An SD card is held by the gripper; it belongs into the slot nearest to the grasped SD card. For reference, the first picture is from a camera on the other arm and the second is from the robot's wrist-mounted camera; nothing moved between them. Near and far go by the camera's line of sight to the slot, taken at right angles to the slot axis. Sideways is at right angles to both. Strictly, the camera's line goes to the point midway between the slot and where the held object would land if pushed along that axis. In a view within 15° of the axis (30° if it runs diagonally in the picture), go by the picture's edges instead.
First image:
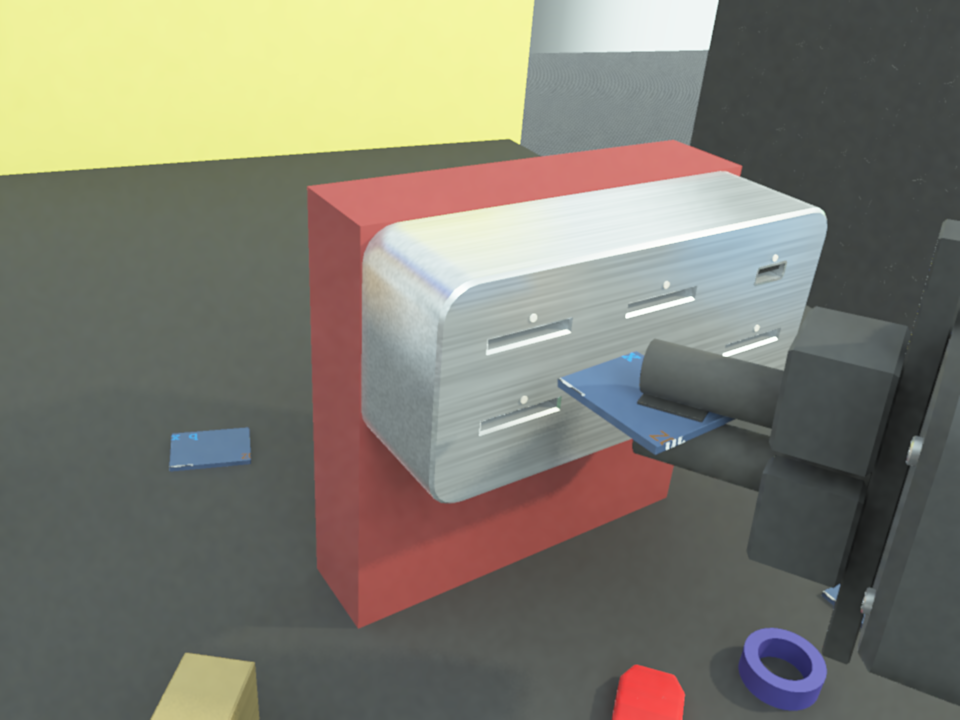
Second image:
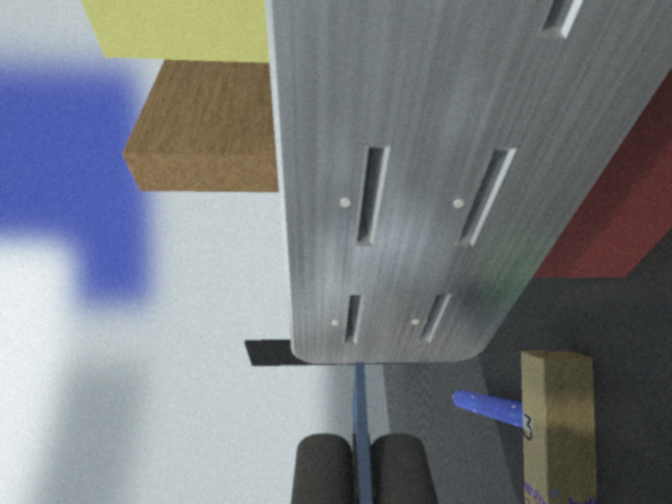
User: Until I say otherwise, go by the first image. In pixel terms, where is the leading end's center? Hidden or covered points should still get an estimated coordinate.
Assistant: (597, 368)
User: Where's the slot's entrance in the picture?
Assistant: (530, 335)
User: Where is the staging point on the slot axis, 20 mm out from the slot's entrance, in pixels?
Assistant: (582, 372)
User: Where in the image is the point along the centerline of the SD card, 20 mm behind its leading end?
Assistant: (657, 406)
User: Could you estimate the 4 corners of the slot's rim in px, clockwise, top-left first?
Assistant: (489, 340), (570, 320), (569, 330), (488, 351)
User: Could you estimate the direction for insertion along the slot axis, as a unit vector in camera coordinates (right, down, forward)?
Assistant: [-0.56, -0.45, 0.70]
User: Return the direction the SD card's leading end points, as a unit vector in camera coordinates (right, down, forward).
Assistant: [-0.56, -0.41, 0.72]
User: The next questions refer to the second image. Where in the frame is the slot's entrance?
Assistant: (352, 322)
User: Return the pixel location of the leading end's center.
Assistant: (357, 384)
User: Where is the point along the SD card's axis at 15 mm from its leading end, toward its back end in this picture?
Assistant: (360, 449)
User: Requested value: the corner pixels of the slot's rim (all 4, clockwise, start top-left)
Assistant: (350, 296), (361, 296), (354, 343), (344, 343)
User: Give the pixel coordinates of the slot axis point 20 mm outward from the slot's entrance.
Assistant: (357, 388)
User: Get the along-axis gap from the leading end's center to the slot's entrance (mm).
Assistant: 20.6
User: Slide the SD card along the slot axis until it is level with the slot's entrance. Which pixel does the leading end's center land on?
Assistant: (351, 314)
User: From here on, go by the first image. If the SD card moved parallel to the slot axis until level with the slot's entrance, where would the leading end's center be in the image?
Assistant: (543, 330)
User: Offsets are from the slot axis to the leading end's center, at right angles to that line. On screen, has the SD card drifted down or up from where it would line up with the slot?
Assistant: Up
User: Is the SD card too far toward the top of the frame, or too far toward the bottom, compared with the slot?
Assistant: Too far toward the top
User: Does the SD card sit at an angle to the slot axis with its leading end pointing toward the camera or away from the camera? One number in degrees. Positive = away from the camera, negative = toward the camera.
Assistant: 1
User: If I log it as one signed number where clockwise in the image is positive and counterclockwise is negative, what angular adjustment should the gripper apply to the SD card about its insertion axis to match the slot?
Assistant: 3°
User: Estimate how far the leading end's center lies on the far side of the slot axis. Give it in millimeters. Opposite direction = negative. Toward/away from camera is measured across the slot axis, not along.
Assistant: 2.8
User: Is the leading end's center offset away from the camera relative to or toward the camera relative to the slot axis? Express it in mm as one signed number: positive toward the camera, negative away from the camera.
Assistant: -2.8
